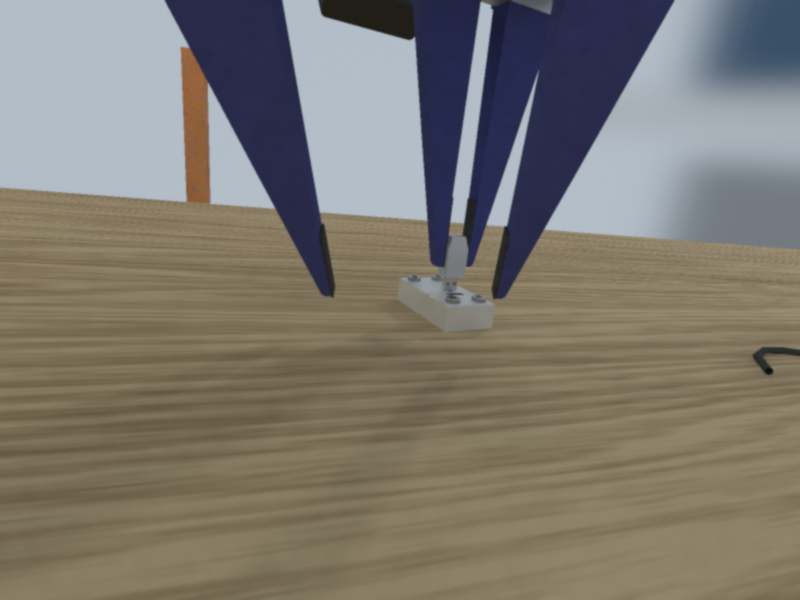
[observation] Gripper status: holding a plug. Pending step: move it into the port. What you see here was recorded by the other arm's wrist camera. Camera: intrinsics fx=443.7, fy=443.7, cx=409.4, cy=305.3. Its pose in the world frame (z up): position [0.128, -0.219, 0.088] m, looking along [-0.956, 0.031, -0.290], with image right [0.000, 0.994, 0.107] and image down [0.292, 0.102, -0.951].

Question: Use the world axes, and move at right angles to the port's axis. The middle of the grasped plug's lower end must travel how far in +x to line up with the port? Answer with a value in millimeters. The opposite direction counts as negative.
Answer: 5.3
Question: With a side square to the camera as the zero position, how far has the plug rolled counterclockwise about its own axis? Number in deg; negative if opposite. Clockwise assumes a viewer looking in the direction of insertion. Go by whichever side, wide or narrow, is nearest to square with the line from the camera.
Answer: 34
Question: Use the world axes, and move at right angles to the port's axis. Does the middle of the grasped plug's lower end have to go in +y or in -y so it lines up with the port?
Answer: +y
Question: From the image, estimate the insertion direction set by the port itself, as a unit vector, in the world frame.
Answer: [0.00, 0.00, -1.00]
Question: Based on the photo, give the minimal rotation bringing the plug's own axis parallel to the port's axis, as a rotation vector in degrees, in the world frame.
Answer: [0, 0, 0]
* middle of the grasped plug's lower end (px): [448, 289]
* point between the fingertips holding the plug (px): [451, 265]
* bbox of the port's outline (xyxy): [446, 293, 463, 295]
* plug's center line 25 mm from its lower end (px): [456, 237]
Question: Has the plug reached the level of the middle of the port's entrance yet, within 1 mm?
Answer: yes
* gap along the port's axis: 0.4 mm
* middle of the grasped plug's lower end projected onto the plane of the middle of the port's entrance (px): [448, 290]
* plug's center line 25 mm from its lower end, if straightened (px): [456, 237]
